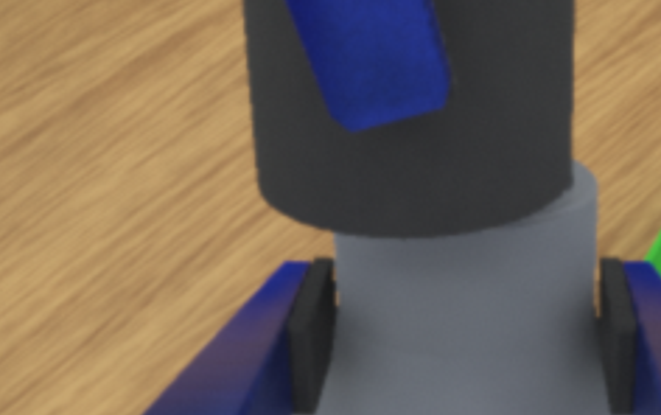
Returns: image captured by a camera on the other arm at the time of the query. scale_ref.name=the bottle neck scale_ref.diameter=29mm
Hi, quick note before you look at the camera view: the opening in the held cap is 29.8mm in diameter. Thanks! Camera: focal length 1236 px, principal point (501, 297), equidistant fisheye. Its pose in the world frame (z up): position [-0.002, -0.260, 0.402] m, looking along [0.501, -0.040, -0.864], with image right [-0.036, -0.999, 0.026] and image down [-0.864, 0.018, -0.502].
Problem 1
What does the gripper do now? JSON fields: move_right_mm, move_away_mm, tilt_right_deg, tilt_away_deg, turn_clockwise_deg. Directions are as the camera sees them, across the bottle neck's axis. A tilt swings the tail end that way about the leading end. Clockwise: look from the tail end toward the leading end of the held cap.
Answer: {"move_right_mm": 5.3, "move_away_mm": 6.1, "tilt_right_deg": 0, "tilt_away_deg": 3, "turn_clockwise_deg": 0}

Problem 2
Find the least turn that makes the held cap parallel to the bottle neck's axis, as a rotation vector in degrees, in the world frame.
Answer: [0, 3, 0]

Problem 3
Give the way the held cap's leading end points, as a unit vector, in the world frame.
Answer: [-0.53, -0.01, -0.85]

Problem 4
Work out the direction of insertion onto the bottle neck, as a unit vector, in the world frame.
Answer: [-0.58, 0.00, -0.81]
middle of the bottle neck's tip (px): (464, 177)
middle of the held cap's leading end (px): (414, 173)
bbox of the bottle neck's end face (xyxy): [336, 140, 593, 223]
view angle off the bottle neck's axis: 71°
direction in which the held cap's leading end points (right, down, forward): [0.00, 0.88, 0.47]
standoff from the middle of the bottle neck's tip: 2.7 mm
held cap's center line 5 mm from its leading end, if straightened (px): (413, 126)
